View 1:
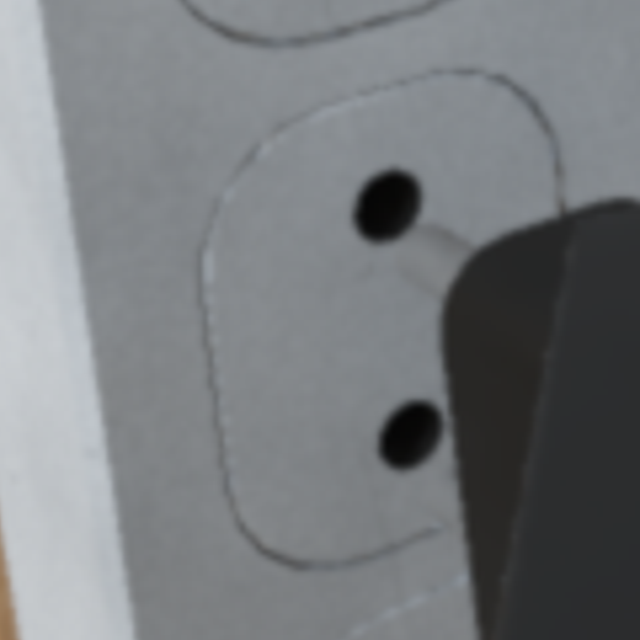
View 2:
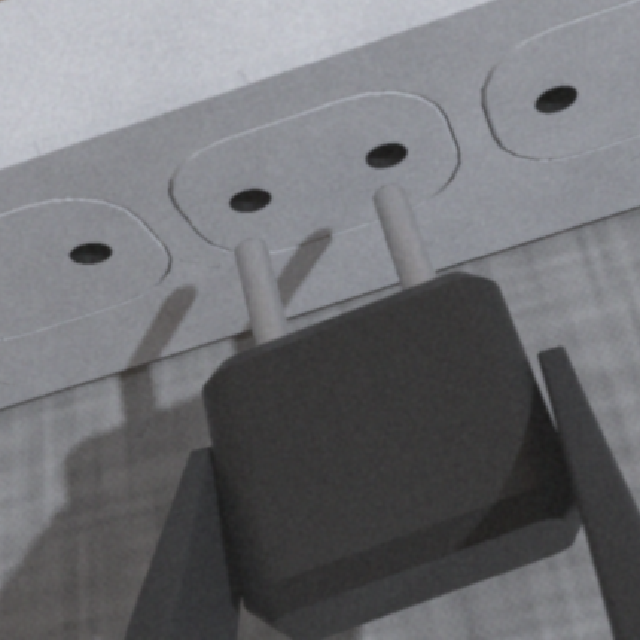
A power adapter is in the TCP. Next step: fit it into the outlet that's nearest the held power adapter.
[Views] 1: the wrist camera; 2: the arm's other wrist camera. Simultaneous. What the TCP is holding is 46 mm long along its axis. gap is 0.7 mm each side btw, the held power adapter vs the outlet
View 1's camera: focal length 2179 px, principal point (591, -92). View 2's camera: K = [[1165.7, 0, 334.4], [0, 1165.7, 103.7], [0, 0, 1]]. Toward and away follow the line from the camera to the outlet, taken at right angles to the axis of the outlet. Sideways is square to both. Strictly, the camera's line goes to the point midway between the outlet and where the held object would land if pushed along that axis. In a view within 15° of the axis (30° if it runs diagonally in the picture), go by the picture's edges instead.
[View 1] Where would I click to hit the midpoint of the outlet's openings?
(399, 323)

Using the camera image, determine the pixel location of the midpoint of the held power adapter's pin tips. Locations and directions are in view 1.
(434, 372)

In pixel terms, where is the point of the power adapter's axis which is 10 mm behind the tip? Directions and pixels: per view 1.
(505, 424)

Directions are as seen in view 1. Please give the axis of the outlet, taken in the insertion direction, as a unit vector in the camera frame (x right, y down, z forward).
[-0.56, -0.23, 0.80]

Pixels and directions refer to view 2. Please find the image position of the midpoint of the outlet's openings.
(318, 178)

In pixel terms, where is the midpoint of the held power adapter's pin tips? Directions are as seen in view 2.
(318, 218)

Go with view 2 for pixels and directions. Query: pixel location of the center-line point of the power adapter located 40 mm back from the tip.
(408, 522)

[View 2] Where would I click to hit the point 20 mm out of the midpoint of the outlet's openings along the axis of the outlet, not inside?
(348, 313)

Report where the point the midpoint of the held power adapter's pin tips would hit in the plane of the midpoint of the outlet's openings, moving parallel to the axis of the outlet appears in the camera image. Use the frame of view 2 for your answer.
(309, 177)

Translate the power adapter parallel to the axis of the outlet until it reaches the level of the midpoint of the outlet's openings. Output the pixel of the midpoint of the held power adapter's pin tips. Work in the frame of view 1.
(391, 338)

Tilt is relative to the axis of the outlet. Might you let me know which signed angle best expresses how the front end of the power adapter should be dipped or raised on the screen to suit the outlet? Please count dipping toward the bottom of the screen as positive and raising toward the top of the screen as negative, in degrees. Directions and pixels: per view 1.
-2°

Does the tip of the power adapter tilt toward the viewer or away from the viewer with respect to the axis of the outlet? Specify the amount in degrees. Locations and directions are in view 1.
away, 4 degrees

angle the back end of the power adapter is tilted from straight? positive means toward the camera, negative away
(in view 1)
+4°
